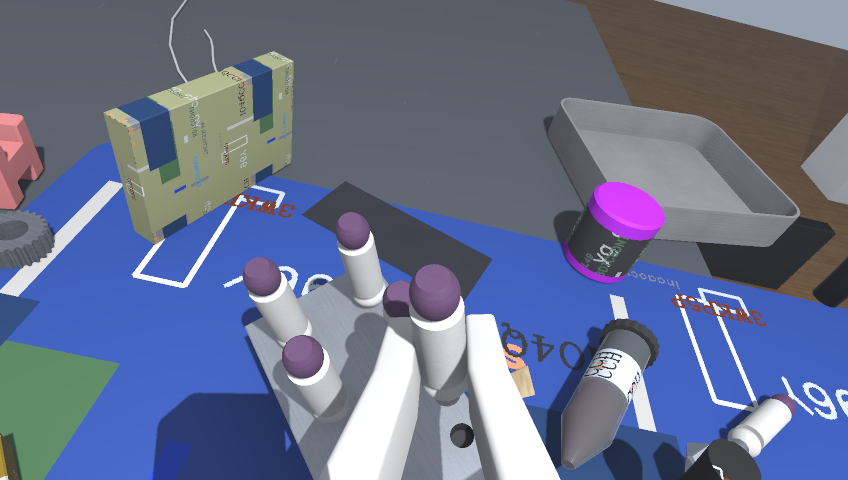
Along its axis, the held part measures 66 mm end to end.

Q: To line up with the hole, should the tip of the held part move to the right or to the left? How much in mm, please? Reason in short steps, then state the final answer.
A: Leading end at (447, 396), hole at (462, 435)
Gap along the axis ≈ 32.3 mm
Pushed straight in, it lands at (448, 424)
Its miss has a component of 13.2 px to the left
Scale that way ≈ 2.53 px/mm
Offset = 13.2 / 2.53 = 5.2 mm
=> Right, 5.2 mm
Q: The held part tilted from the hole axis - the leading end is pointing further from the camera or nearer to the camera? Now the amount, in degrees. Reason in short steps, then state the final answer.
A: Leading end at (447, 396)
50 mm back along its center line: (437, 314)
If it were straight, that would be at (444, 330)
The difference has a component of 17.0 px further from the camera
At about 3.33 px/mm, that's 17.0 / 3.33 = 5.1 mm
Its back end leans asin(5.1 / 50) = 6° that way, so its leading end points nearer to the camera
=> Nearer, 6°
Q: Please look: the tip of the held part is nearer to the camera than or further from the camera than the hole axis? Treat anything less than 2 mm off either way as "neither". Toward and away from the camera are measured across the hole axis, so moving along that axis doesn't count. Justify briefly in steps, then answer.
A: Leading end at (447, 396), hole at (462, 435)
Gap along the axis ≈ 32.3 mm
Pushed straight in, it lands at (448, 424)
Its miss has a component of 10.5 px further from the camera
Scale that way ≈ 2.6 px/mm
Offset = 10.5 / 2.6 = 4.0 mm
=> Further
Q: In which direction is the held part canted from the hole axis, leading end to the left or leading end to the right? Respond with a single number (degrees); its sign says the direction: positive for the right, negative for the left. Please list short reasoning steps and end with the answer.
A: Leading end at (447, 396)
50 mm back along its center line: (437, 314)
If it were straight, that would be at (444, 330)
The difference has a component of 6.7 px to the left
At about 3.7 px/mm, that's 6.7 / 3.7 = 1.8 mm
Its back end leans asin(1.8 / 50) = 2° that way, so its leading end points to the right
=> 2
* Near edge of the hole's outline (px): (462, 448)
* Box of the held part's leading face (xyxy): [437, 387, 457, 406]
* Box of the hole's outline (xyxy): [450, 423, 474, 448]
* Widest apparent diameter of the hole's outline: 25 px
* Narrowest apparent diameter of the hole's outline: 24 px
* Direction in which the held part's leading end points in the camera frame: [0.09, 0.68, 0.73]
